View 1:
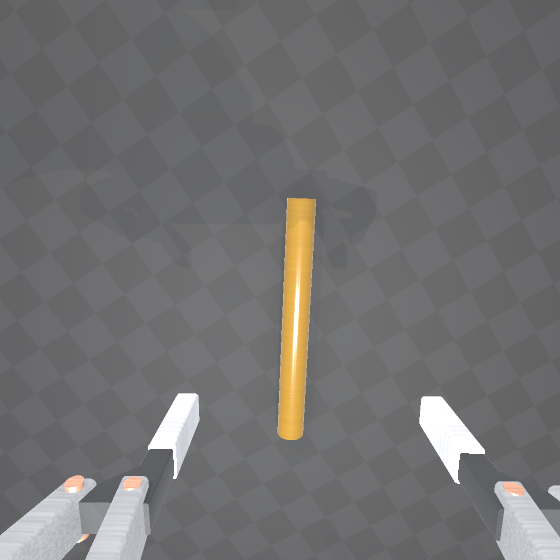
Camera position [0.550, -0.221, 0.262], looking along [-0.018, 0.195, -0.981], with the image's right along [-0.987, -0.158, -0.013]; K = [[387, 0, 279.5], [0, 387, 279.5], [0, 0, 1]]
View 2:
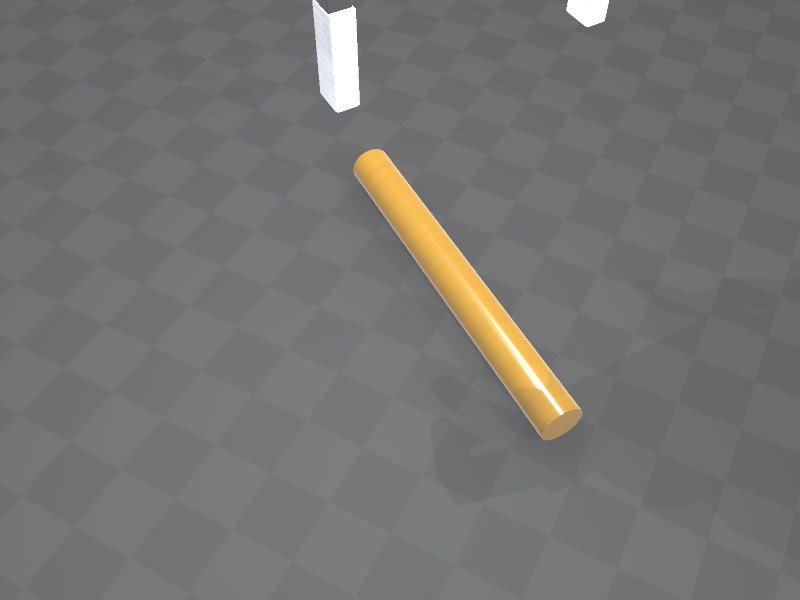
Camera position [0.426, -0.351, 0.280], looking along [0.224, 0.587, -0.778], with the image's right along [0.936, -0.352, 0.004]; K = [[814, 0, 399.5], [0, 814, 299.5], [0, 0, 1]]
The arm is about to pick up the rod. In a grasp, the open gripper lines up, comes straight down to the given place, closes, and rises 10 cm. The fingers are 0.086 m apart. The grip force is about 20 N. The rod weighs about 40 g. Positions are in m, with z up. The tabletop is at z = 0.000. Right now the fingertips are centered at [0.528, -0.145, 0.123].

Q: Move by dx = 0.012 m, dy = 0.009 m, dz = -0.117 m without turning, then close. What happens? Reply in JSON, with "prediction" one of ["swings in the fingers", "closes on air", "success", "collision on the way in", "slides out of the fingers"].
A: {"prediction": "success"}
